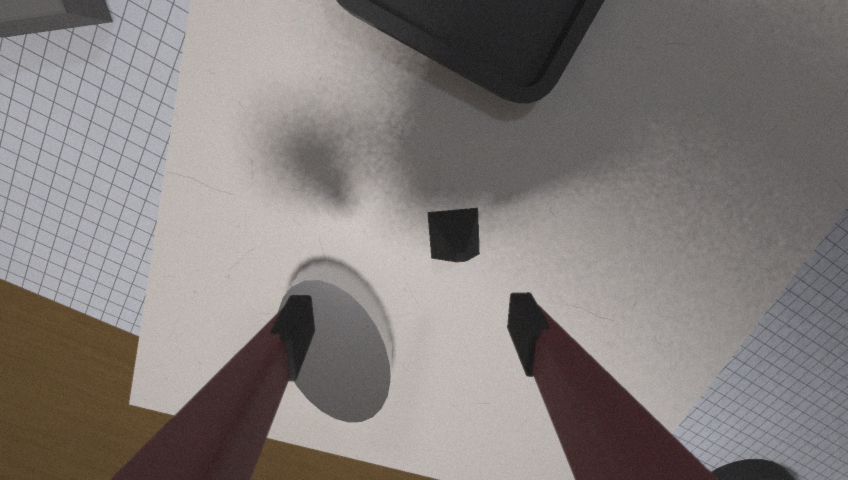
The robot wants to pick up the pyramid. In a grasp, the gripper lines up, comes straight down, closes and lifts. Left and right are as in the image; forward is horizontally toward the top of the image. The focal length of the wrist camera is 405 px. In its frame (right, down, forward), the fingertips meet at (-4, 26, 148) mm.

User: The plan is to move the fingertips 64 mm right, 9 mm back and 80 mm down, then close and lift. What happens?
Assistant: A finger hits the pyramid on the way in.

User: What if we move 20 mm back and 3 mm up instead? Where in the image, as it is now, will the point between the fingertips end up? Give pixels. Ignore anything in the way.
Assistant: (412, 361)

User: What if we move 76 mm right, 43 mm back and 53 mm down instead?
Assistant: (555, 327)

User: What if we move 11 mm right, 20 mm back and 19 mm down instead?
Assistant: (438, 329)

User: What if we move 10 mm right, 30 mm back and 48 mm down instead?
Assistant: (432, 313)
